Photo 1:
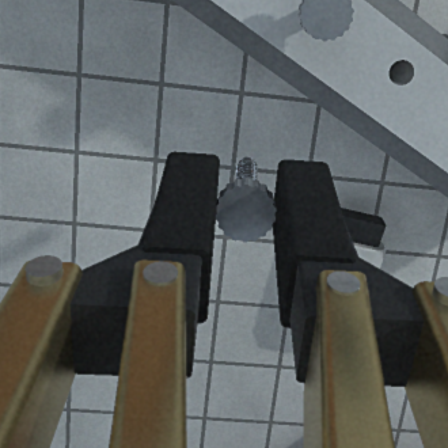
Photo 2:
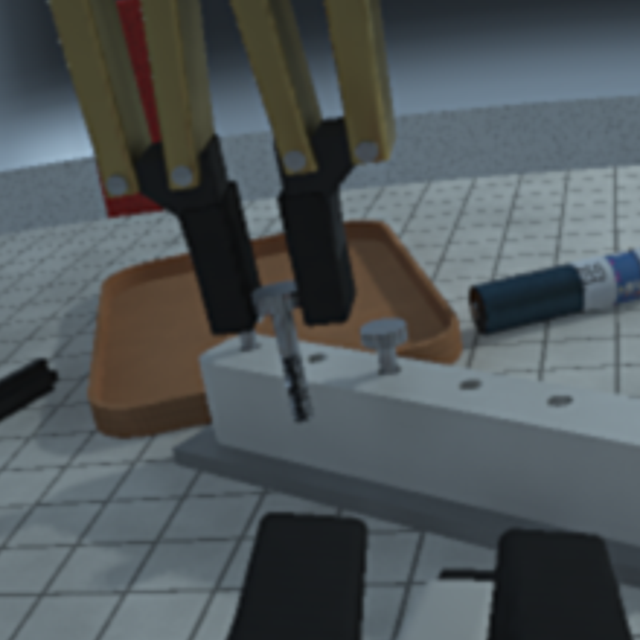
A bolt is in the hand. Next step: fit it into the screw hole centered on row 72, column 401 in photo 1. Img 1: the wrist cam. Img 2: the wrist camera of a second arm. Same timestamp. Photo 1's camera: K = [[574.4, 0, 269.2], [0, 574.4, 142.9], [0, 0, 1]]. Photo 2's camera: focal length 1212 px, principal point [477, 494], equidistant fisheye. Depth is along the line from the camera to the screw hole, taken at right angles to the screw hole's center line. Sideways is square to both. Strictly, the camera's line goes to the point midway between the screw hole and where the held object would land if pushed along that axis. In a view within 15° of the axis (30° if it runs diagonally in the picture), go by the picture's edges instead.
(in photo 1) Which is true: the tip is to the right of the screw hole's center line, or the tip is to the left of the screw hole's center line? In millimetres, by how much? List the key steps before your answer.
Tip at [247, 166], screw hole at [401, 72]
Gap along the axis ≈ 5.9 mm
Pushed straight in, it lands at [246, 158]
Its miss has a component of 176.9 px to the left
Scale that way ≈ 3.96 px/mm
Offset = 176.9 / 3.96 = 44.7 mm
Final answer: Left, 44.7 mm
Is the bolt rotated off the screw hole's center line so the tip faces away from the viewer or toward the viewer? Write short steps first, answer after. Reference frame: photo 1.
Tip at [247, 166]
30 mm back along its center line: [245, 210]
If it were straight, that would be at [249, 215]
The difference has a component of 6.7 px toward the viewer
At about 4.76 px/mm, that's 6.7 / 4.76 = 1.4 mm
Its rear end leans asin(1.4 / 30) = 3° that way, so its tip points away from the viewer
Final answer: Away
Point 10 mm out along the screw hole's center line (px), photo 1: [413, 80]
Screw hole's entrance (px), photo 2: [470, 384]
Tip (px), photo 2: [303, 418]
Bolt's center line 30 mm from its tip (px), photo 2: [278, 297]
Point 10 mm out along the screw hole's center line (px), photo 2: [465, 348]
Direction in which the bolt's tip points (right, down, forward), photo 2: [0.14, 0.89, 0.44]
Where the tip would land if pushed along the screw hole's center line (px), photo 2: [308, 441]
